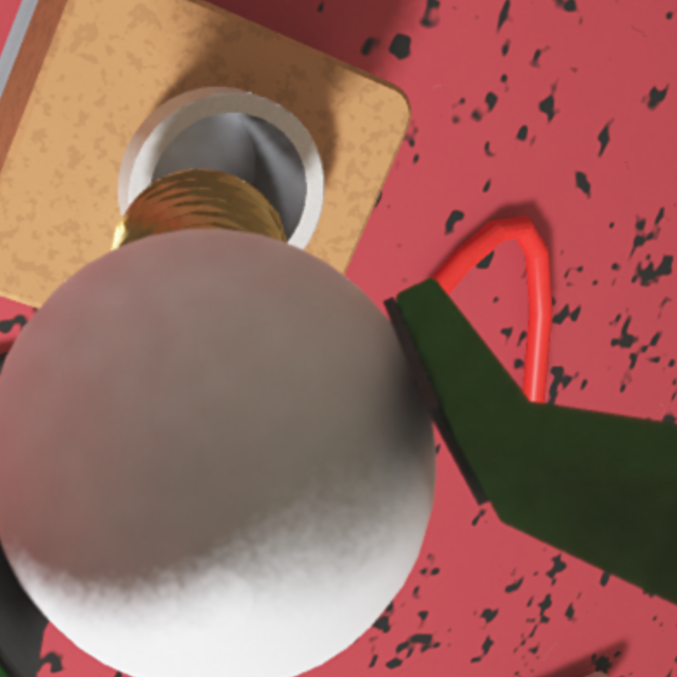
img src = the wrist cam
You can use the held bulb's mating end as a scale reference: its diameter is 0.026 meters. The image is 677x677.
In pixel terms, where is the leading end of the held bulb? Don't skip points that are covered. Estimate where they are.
(199, 246)
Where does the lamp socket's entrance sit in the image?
(229, 195)
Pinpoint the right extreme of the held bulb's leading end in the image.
(277, 249)
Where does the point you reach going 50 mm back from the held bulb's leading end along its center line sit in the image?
(206, 425)
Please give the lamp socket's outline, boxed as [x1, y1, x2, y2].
[149, 112, 306, 274]
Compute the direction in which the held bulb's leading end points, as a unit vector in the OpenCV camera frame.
[0.03, -0.35, 0.94]
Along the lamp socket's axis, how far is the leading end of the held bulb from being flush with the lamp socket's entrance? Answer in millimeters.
13.7 mm
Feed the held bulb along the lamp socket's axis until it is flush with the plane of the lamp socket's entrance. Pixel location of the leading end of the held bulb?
(175, 225)
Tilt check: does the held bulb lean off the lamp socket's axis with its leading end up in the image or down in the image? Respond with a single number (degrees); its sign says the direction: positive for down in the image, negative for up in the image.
-8
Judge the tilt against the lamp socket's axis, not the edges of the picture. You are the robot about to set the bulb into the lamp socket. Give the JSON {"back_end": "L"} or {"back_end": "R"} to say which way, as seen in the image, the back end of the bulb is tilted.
{"back_end": "L"}
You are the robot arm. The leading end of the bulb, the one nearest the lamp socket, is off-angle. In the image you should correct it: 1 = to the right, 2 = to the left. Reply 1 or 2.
2
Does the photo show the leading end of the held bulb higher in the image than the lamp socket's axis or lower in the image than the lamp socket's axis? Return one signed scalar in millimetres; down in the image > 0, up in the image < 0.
+4.7
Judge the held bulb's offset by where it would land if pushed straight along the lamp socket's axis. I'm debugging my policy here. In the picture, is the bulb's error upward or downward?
Downward
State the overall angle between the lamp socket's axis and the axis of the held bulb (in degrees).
17°
